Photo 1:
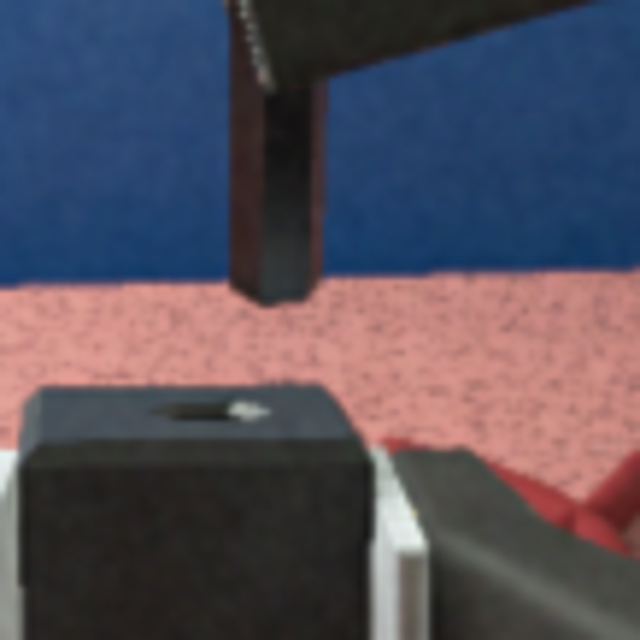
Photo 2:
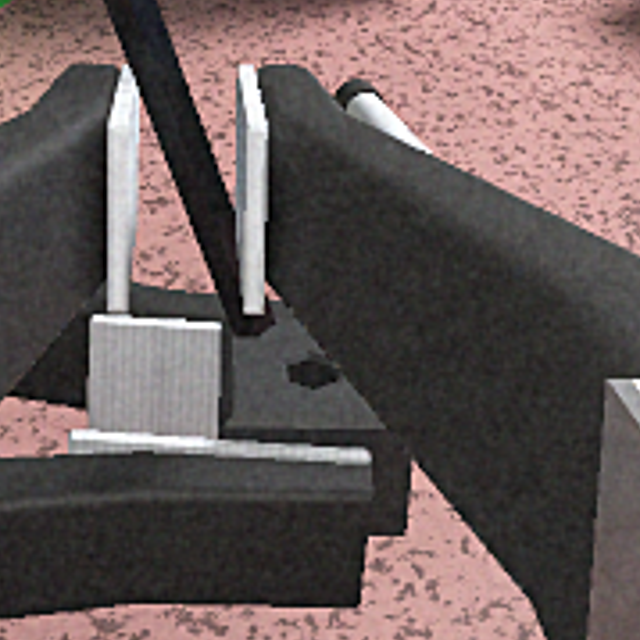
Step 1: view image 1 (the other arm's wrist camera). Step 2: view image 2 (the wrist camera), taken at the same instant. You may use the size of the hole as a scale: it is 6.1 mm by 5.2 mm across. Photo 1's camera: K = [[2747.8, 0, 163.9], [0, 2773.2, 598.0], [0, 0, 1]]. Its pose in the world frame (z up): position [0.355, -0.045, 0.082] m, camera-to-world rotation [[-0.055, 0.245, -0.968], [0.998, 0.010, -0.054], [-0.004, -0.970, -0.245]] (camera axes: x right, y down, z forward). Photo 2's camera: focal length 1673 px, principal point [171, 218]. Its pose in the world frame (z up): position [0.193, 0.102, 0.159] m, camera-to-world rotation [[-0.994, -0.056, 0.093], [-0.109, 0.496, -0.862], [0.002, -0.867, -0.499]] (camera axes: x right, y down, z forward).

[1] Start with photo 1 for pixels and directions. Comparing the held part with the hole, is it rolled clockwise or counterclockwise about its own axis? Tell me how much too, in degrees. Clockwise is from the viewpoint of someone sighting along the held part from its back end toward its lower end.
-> counterclockwise, 9°
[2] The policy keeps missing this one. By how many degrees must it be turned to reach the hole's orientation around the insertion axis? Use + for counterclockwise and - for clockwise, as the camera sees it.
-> -9°
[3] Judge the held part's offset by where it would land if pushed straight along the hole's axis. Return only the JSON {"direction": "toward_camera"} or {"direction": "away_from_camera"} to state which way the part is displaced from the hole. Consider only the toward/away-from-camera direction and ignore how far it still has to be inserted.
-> {"direction": "toward_camera"}
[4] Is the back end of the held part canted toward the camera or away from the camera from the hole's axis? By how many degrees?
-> toward, 19°
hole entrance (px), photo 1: [207, 411]
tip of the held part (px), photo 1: [275, 289]
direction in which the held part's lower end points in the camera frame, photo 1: [0.01, 0.83, 0.55]
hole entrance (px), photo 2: [311, 369]
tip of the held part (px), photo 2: [254, 326]
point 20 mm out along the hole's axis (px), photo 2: [319, 213]
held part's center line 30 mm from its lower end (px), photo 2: [161, 82]
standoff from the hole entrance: 8.0 mm
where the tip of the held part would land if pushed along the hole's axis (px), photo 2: [252, 387]
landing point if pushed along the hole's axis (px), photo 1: [274, 431]
